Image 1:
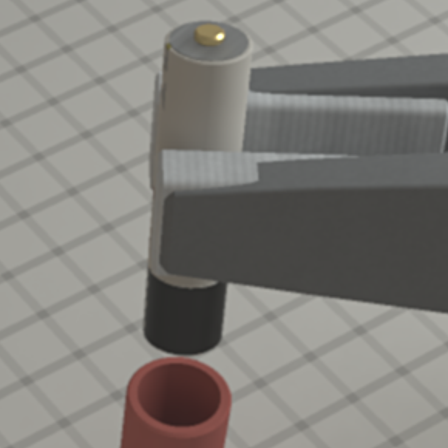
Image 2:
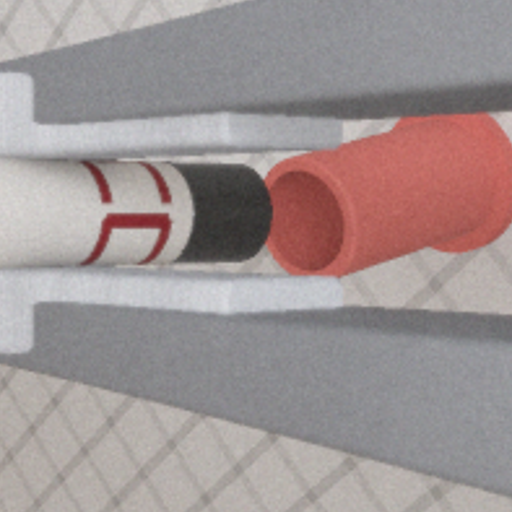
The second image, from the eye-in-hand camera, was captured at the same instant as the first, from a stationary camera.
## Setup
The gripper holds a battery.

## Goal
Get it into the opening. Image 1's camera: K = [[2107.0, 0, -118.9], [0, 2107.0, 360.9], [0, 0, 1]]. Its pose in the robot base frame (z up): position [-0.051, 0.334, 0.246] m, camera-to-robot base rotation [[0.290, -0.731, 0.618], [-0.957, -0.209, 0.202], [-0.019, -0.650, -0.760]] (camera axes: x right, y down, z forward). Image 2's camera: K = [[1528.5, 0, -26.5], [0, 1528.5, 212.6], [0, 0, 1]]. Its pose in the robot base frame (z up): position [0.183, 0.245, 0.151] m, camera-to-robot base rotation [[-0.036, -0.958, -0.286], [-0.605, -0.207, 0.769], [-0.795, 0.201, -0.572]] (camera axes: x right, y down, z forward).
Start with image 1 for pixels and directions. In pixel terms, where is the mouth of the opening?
(179, 394)
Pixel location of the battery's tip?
(182, 334)
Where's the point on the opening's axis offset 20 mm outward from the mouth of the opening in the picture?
(192, 294)
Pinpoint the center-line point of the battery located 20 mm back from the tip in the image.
(193, 207)
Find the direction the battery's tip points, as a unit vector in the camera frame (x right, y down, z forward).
[0.02, 0.79, 0.61]
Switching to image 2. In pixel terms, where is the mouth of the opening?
(303, 221)
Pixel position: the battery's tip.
(239, 213)
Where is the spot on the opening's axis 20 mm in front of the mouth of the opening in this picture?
(171, 260)
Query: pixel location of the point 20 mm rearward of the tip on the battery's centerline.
(92, 213)
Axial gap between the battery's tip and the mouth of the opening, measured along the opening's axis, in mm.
9 mm
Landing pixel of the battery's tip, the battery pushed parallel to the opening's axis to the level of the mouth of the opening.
(297, 196)
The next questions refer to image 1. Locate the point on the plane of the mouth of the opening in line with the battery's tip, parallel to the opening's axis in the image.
(176, 378)
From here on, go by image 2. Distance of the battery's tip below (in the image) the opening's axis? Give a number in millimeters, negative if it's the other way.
-3
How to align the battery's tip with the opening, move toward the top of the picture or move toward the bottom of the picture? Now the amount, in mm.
3 mm down
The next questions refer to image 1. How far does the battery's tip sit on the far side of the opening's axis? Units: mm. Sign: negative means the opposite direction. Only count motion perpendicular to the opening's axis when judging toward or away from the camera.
+3
